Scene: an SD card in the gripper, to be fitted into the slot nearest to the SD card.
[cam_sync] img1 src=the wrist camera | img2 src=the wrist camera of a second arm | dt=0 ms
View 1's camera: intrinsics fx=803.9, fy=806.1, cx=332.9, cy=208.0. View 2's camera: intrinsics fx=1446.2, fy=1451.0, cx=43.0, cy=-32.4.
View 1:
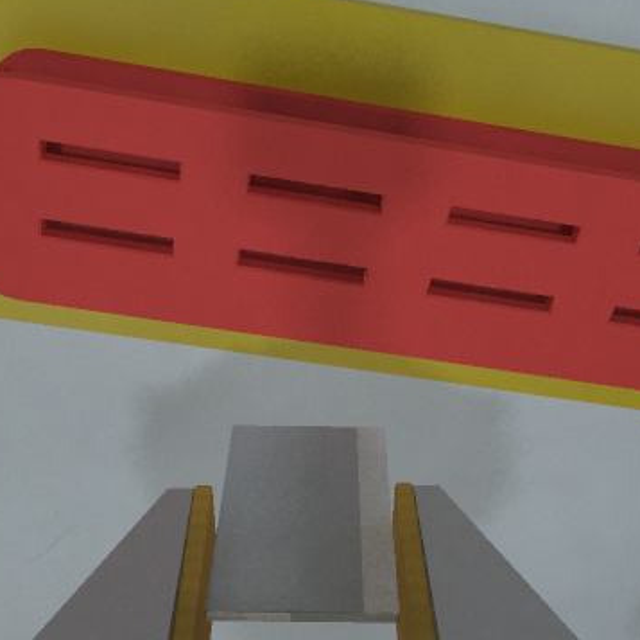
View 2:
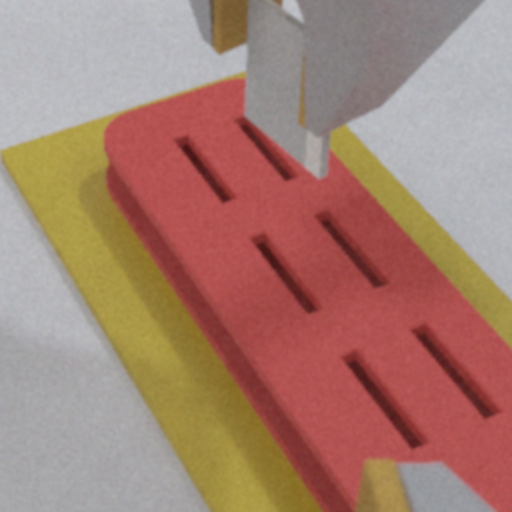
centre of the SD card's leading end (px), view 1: (308, 430)
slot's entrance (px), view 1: (302, 268)
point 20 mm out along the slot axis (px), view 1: (297, 331)
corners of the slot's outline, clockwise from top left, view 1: (239, 250), (367, 269), (363, 285), (237, 266)
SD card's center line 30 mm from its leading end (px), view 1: (302, 602)
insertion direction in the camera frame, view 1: [0.01, -0.50, 0.87]
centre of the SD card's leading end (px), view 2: (284, 145)
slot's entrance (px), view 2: (285, 271)
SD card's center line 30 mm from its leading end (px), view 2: (291, 27)
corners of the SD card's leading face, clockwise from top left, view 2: (244, 116), (252, 112), (327, 176), (319, 180)
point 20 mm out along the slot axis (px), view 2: (287, 204)
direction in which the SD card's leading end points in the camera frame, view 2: [0.05, 0.83, 0.55]
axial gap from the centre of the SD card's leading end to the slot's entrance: 40 mm
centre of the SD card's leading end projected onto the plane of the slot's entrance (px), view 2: (281, 285)
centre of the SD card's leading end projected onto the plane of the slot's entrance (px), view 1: (316, 283)
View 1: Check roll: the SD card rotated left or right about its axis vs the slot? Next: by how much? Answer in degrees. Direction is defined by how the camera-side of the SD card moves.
left, 9 deg
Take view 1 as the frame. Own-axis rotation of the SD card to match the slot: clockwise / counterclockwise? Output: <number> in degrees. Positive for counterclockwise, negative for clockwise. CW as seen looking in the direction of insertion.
-9
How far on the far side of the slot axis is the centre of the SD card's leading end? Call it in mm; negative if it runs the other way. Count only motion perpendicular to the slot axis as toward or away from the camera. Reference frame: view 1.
3
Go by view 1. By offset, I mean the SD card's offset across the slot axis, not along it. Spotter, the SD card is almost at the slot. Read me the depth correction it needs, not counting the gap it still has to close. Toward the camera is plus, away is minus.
+3 mm
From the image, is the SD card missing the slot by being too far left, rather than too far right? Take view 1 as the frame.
No
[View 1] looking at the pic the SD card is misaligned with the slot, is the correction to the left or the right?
to the left
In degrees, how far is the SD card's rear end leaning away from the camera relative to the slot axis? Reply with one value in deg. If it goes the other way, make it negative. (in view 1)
-1
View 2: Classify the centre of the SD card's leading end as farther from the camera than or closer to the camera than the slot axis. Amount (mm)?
closer, 4 mm
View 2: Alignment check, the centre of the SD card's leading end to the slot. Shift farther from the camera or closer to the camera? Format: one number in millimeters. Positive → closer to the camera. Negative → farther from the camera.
-4
